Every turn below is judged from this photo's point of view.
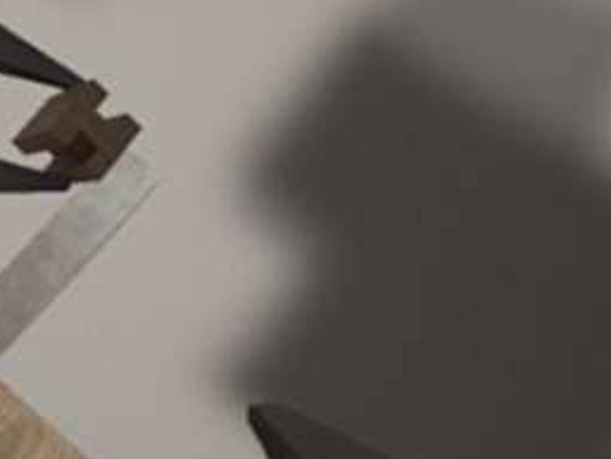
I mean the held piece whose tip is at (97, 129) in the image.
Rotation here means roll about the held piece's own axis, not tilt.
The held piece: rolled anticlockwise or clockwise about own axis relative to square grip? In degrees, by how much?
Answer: 30.2° clockwise
